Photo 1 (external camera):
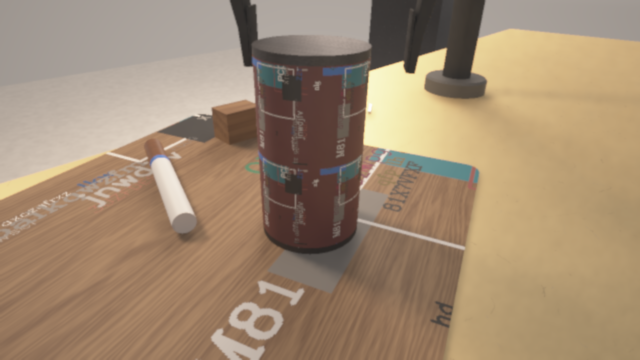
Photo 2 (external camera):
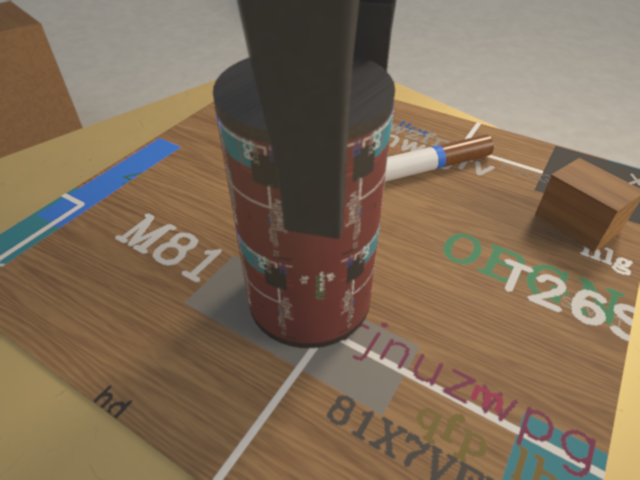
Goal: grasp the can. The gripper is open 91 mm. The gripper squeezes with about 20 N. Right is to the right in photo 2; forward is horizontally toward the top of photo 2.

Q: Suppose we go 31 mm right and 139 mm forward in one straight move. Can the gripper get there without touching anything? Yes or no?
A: No
